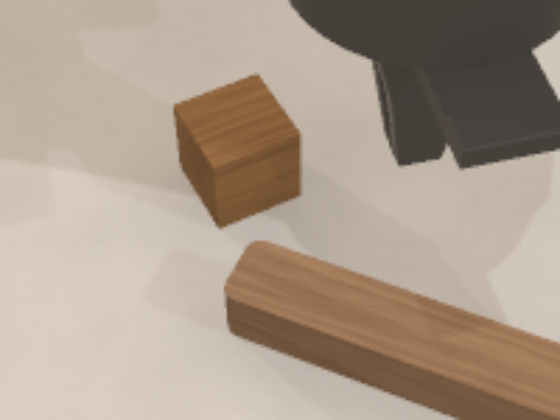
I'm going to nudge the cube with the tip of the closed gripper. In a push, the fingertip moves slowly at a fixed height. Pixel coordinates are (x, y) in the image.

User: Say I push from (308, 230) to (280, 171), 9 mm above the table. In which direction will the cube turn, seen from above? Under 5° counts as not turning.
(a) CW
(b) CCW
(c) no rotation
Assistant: b
